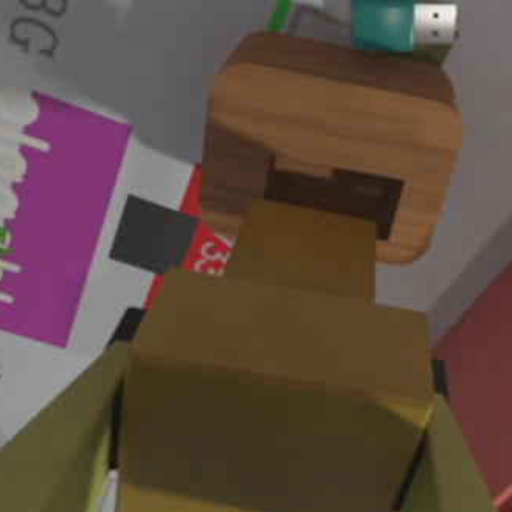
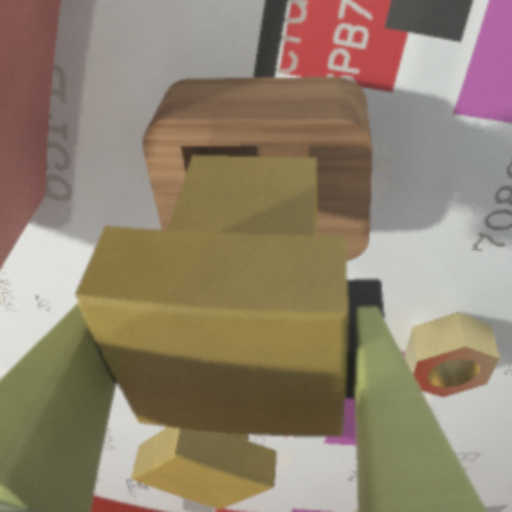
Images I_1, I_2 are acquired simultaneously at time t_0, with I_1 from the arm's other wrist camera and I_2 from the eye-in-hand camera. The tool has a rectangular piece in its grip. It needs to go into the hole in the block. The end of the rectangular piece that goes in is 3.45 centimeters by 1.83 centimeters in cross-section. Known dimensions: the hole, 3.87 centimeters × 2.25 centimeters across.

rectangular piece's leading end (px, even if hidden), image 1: (308, 234)
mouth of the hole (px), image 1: (331, 200)
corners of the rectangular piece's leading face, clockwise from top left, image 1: (255, 199), (371, 222), (359, 266), (247, 245)
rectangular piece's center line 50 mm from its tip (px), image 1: (278, 392)
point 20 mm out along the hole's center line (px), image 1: (324, 245)
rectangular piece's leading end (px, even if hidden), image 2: (256, 180)
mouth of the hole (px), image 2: (247, 176)
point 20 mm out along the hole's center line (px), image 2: (238, 219)
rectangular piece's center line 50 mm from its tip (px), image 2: (232, 319)
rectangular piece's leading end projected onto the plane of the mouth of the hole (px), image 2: (260, 161)
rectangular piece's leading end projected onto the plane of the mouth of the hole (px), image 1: (312, 213)
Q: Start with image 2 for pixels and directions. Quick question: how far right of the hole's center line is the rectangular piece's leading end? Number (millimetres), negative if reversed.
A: 3
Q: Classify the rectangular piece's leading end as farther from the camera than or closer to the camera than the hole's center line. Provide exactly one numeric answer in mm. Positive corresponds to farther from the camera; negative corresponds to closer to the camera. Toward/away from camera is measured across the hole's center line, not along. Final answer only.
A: -7
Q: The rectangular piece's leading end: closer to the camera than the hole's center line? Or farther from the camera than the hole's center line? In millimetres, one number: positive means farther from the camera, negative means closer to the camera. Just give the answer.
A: -7
